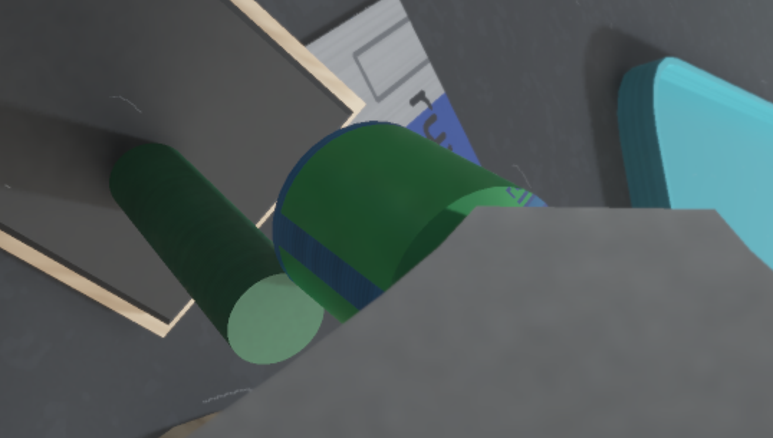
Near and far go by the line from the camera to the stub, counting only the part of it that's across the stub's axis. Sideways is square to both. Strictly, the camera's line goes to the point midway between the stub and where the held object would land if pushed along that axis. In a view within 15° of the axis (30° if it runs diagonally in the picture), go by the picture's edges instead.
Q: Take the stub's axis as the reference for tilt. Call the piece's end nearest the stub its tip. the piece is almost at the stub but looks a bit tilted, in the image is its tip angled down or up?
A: its tip is angled down.
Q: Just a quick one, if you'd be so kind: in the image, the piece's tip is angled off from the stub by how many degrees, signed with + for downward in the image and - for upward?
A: +3°
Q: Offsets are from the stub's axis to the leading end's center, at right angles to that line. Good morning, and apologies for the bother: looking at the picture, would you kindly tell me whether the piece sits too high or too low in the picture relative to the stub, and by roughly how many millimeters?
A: Too high, by 12.9 mm
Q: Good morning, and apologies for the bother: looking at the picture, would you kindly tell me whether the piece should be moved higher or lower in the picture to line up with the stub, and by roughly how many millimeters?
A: Lower, by 12.9 mm
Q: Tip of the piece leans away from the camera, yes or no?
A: No
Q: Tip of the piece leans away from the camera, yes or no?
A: No
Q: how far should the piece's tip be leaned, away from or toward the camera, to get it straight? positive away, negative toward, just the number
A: +2°
